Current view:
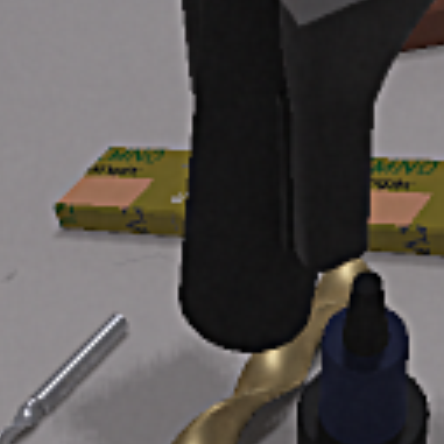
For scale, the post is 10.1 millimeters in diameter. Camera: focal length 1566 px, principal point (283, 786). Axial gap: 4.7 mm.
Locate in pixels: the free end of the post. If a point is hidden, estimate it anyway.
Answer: (367, 282)
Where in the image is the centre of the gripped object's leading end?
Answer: (245, 301)
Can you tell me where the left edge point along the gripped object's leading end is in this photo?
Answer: (178, 296)
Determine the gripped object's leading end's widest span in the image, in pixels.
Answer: 133
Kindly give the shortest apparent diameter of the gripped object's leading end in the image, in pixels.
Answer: 103
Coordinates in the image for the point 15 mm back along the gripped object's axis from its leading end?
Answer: (261, 184)
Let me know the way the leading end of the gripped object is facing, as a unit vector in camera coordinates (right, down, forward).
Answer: [-0.12, 0.41, 0.90]
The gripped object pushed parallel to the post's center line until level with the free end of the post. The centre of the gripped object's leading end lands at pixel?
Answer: (247, 333)
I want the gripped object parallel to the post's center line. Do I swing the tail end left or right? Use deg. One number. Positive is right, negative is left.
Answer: -8.2
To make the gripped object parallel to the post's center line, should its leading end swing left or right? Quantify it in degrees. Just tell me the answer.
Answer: 8.2° right
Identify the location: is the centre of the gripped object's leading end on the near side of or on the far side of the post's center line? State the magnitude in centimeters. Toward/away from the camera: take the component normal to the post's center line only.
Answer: 0.60 cm to the near side
